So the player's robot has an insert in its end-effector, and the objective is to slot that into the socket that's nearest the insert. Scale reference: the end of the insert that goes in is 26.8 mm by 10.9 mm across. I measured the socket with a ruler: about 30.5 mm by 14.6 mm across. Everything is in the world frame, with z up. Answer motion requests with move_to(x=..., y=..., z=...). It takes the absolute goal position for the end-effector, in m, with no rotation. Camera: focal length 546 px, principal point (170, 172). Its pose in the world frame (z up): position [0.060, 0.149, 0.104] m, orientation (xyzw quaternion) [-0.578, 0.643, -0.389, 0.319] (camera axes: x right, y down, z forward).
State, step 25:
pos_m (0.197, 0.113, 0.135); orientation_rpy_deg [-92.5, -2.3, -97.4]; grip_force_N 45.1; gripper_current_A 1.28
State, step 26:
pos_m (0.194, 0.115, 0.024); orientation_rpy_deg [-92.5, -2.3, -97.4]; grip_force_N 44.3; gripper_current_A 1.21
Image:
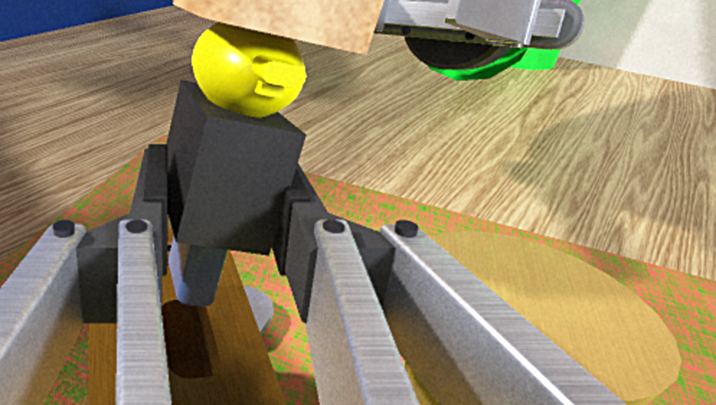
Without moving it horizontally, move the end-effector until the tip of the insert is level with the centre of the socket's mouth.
move_to(x=0.194, y=0.115, z=0.012)
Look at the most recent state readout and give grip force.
44.3 N
